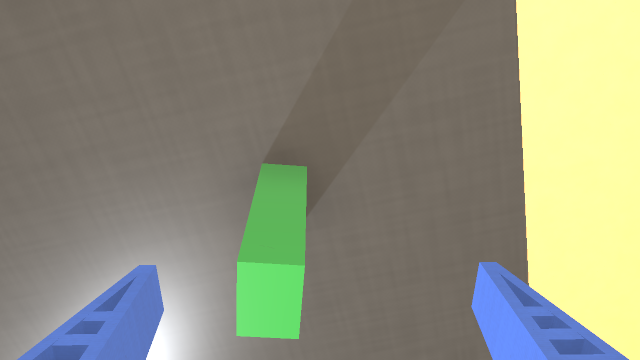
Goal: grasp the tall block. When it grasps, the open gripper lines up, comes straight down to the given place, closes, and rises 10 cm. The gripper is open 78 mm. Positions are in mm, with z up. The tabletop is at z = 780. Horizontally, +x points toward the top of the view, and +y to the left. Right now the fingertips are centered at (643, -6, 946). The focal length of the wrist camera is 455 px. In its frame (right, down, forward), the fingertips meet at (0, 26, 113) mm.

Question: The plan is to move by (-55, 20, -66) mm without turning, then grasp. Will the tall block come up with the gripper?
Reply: Yes.

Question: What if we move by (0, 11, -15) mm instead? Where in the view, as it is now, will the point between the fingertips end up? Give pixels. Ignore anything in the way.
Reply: (279, 251)

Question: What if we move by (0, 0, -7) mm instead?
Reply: (318, 270)
